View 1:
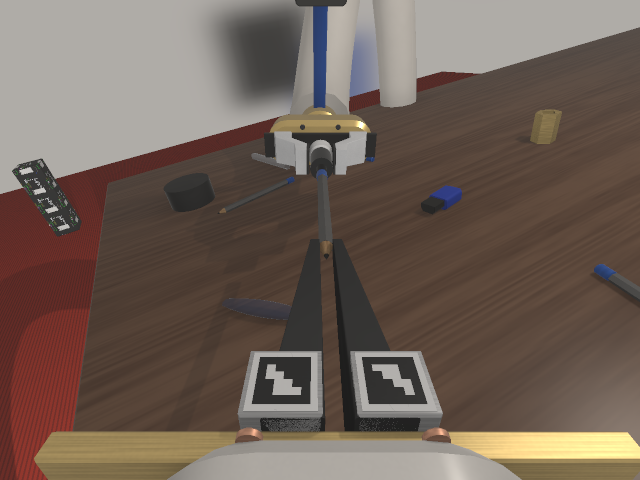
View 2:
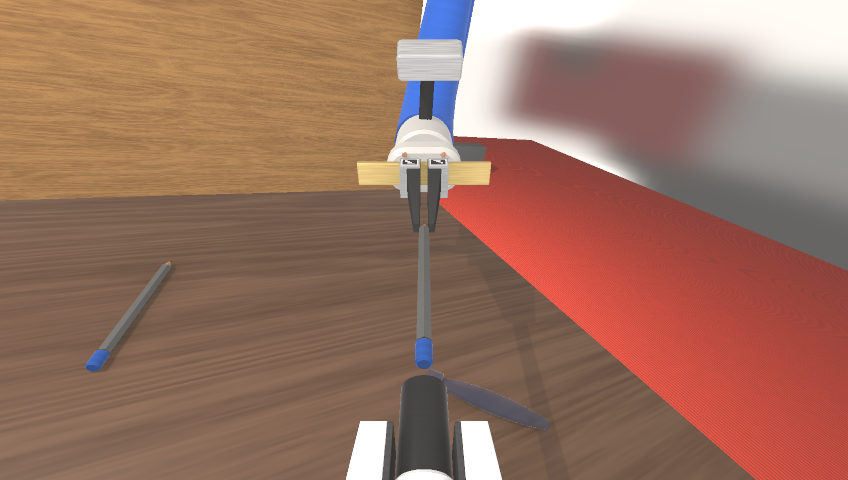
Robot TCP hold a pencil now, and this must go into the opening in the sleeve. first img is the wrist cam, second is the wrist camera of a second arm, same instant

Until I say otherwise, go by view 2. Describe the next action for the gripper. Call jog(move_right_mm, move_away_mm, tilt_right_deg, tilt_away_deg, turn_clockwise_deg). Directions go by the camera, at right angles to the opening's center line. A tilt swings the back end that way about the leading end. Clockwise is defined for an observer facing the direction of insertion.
jog(0.0, 0.0, 0, 0, 0)
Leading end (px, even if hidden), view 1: (321, 173)
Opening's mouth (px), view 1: (321, 169)
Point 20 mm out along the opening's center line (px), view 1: (322, 177)
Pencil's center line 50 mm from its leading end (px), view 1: (323, 199)
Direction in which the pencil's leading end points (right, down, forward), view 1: [0.00, -0.49, 0.87]
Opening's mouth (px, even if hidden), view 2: (424, 389)
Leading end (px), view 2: (424, 364)
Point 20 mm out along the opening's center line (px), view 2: (424, 348)
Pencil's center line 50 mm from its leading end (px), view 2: (424, 285)
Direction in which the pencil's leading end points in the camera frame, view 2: [0.00, 0.54, -0.84]
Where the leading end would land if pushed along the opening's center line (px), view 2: (424, 389)
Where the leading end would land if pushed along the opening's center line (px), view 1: (321, 169)
